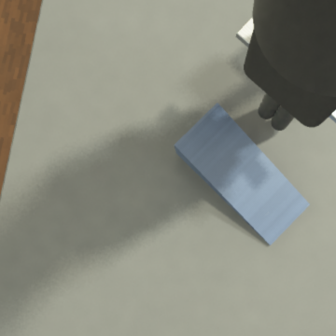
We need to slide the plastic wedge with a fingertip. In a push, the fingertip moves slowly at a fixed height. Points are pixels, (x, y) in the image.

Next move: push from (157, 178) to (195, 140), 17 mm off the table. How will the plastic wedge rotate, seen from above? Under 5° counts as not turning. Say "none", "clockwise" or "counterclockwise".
clockwise
